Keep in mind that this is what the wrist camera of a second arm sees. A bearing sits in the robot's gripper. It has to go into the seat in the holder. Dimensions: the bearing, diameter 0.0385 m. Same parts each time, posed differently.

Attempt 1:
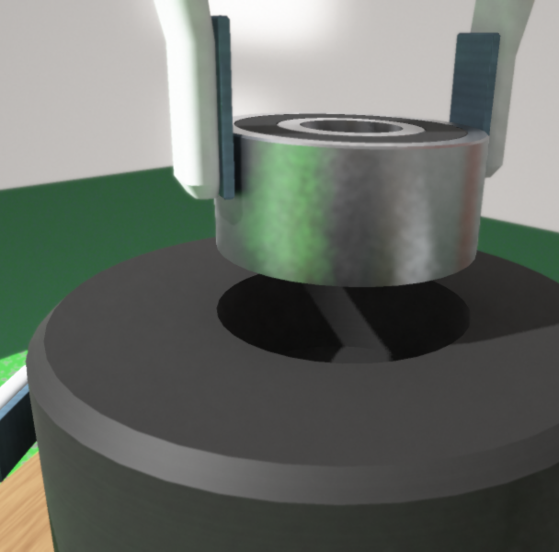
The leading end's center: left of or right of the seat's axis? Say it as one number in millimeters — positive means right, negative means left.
0.0

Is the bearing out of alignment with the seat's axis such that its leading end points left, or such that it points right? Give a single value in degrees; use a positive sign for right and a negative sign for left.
0

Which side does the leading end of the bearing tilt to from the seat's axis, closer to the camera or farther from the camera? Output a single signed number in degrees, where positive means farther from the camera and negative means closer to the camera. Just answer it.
0
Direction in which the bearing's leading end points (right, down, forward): [-0.04, 0.94, 0.34]
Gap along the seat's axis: 10.3 mm

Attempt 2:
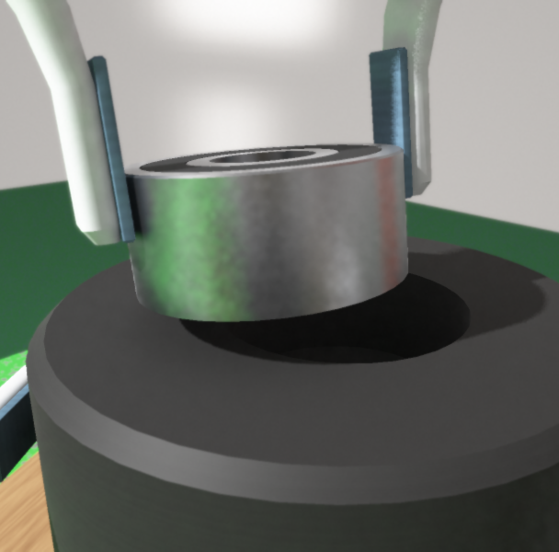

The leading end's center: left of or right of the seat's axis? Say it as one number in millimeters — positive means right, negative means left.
-10.4

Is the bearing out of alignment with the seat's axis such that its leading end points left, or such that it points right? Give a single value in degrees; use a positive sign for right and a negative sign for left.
6

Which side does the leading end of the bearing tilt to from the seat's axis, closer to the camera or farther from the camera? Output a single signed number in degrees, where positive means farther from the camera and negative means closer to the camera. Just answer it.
-4
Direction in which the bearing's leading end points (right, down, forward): [0.06, 0.96, 0.28]
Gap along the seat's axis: 6.3 mm

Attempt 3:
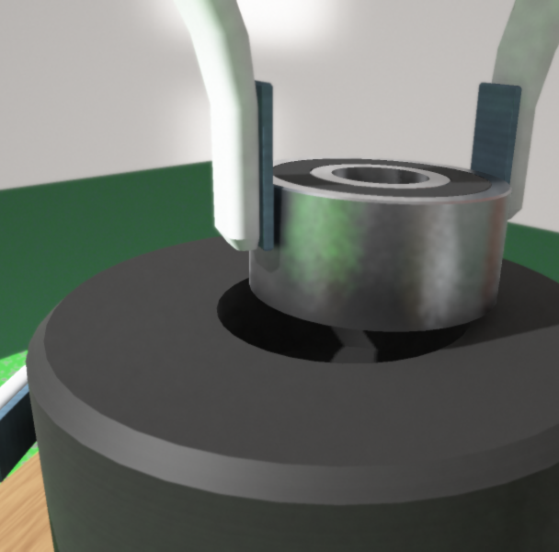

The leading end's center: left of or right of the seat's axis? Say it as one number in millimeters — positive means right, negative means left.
4.3

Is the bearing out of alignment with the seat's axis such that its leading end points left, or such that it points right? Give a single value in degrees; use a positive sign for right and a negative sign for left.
-1

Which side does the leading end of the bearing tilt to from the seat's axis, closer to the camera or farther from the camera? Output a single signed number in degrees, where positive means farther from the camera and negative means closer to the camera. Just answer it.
-2
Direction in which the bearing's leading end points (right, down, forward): [-0.06, 0.95, 0.32]
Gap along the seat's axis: 3.1 mm

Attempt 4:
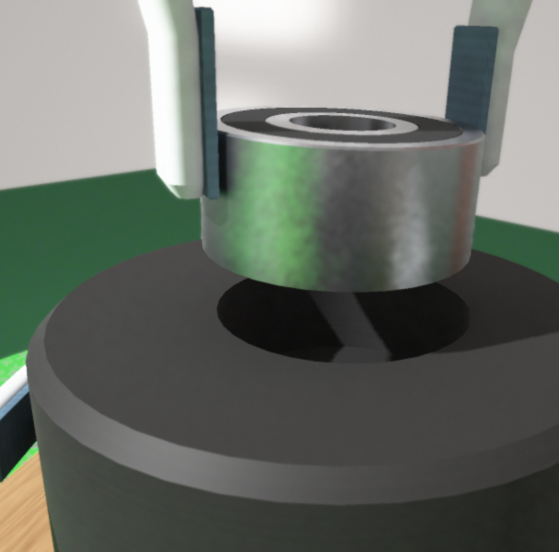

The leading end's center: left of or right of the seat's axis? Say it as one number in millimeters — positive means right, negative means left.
-1.4

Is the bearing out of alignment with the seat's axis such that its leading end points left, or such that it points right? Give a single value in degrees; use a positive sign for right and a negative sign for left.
-1

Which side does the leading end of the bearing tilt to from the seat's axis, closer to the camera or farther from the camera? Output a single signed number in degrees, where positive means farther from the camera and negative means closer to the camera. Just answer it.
1
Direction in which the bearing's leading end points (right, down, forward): [-0.05, 0.93, 0.36]
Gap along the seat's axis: 11.1 mm

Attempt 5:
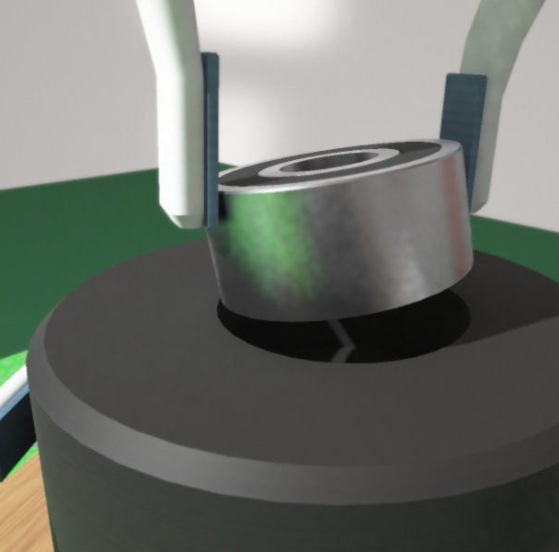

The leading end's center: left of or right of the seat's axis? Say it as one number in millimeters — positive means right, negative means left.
0.1

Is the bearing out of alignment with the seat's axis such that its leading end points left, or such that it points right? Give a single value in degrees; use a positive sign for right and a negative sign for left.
11

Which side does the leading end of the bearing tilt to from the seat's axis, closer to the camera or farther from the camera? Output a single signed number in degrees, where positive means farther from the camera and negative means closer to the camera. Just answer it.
-2
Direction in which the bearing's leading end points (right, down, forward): [0.14, 0.94, 0.30]
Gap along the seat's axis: 5.3 mm

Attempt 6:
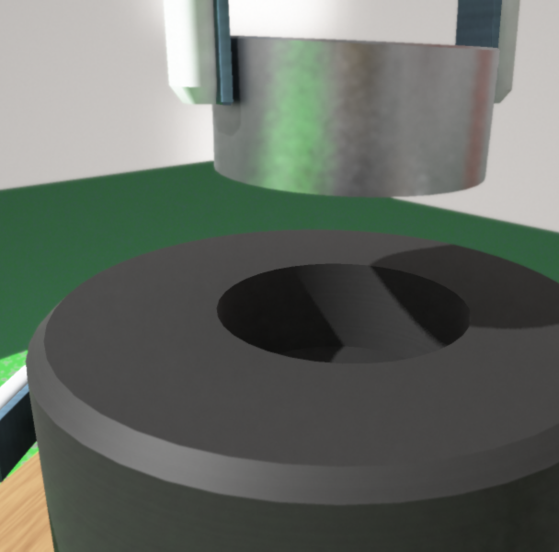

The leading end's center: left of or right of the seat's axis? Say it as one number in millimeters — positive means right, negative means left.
0.1

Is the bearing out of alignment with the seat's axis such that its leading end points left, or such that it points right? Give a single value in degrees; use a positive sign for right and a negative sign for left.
0

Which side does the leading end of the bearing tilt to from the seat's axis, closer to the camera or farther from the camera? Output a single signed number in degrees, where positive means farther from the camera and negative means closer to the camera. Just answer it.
0
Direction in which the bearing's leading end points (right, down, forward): [-0.04, 0.94, 0.34]
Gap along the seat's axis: 21.4 mm

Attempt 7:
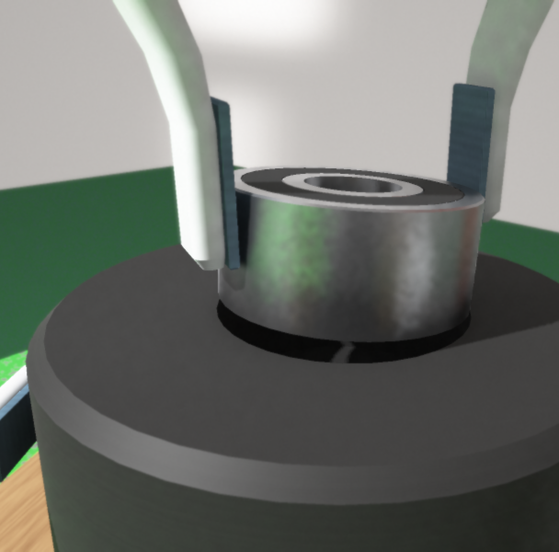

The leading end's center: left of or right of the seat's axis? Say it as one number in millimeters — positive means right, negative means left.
0.0

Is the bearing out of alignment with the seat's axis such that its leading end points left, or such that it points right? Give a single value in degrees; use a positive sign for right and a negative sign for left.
-2

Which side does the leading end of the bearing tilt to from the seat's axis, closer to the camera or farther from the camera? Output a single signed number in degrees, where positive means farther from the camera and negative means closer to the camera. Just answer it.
-3
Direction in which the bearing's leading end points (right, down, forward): [-0.08, 0.95, 0.29]
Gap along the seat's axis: 1.9 mm

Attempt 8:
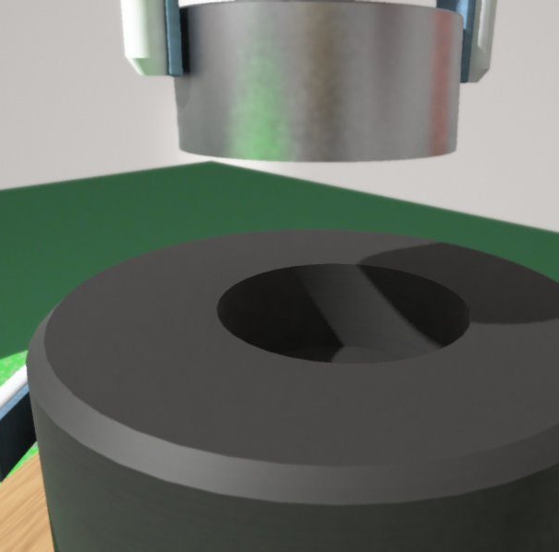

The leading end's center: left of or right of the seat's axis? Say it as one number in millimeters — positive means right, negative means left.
-4.4

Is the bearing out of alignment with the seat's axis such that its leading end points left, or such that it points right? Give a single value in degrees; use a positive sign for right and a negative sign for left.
2

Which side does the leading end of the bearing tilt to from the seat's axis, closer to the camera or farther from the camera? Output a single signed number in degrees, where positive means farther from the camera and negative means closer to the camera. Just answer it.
-3
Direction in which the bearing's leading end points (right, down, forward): [-0.01, 0.96, 0.29]
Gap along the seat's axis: 24.4 mm
